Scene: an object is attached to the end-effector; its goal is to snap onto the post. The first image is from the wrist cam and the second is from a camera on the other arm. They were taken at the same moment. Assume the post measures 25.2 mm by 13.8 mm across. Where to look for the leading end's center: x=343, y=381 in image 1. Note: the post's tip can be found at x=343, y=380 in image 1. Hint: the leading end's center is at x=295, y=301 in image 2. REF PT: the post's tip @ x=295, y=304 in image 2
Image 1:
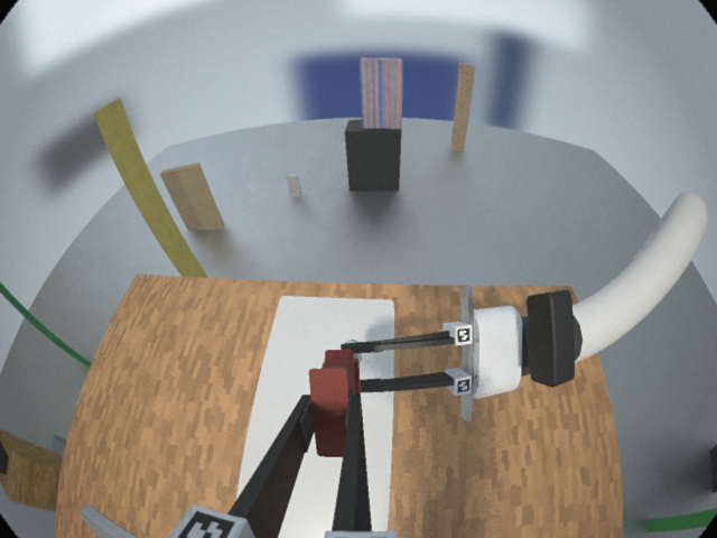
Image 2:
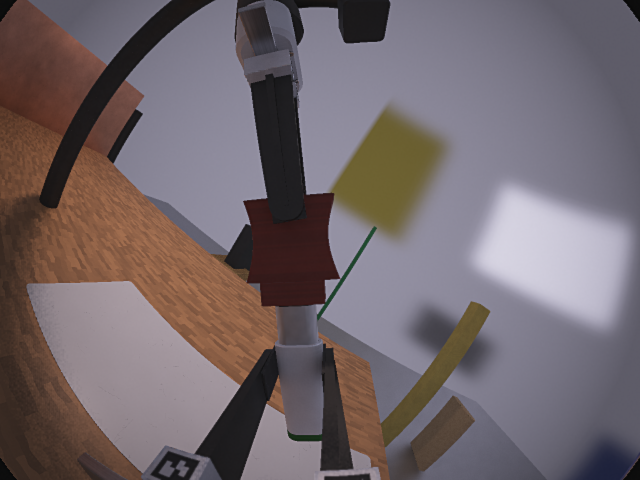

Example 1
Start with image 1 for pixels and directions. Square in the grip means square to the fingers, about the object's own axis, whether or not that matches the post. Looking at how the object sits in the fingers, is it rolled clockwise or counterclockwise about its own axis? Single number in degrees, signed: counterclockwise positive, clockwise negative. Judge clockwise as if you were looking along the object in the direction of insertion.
0
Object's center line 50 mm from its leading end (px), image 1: x=333, y=407
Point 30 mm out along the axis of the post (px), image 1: x=338, y=394
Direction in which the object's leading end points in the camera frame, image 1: [0.05, 0.09, 0.99]
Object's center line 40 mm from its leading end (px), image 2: x=291, y=236
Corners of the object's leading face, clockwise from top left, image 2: x=260, y=306, x=271, y=299, x=326, y=296, x=325, y=304
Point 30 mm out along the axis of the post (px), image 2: x=292, y=255
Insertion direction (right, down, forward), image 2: [0.07, 0.99, -0.08]
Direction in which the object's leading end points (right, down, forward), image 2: [0.07, 0.99, -0.08]
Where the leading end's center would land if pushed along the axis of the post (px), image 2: x=295, y=304
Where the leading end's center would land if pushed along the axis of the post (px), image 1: x=343, y=380
